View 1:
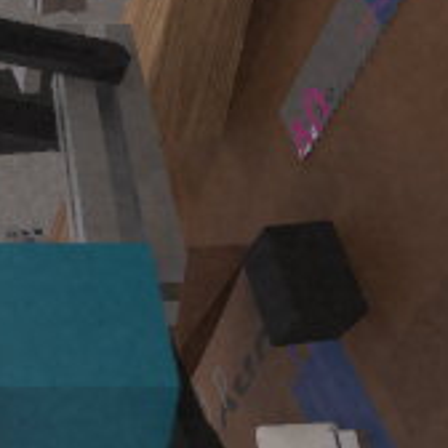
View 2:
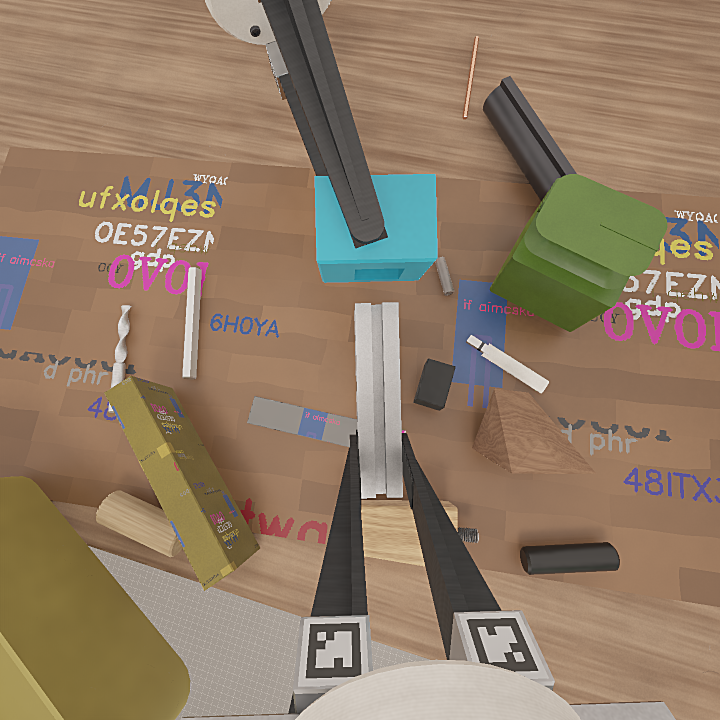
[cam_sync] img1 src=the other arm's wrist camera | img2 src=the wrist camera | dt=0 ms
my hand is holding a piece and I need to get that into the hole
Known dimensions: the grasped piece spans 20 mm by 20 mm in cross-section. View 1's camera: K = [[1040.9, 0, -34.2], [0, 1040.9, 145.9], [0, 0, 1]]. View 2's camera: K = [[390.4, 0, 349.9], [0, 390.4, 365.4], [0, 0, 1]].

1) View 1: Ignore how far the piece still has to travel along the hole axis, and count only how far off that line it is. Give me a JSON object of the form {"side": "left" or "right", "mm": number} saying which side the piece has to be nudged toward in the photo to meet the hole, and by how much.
{"side": "left", "mm": 16}
